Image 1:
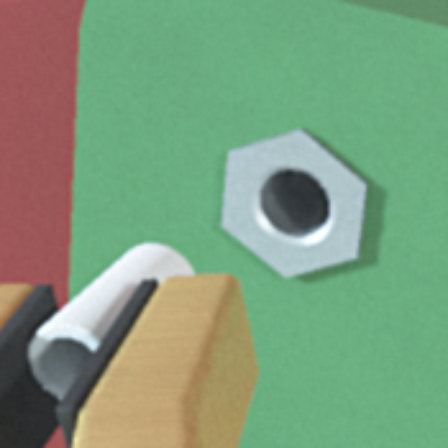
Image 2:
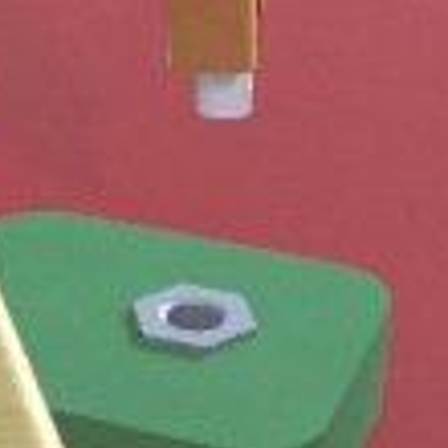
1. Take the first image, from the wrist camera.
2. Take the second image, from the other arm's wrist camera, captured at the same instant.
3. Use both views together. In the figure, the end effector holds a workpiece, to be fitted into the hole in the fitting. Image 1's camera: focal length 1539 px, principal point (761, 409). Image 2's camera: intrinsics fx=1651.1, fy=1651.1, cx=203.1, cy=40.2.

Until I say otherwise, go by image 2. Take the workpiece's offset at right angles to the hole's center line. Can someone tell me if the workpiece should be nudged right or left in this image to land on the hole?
It should be nudged left.
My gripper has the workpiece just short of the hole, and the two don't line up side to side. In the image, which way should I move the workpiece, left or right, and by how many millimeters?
Left, 2.7 mm
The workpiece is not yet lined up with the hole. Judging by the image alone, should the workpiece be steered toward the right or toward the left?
Toward the left
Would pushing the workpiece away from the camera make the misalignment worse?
Yes
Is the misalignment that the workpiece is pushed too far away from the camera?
Yes
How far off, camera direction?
3.7 mm too far from the camera.
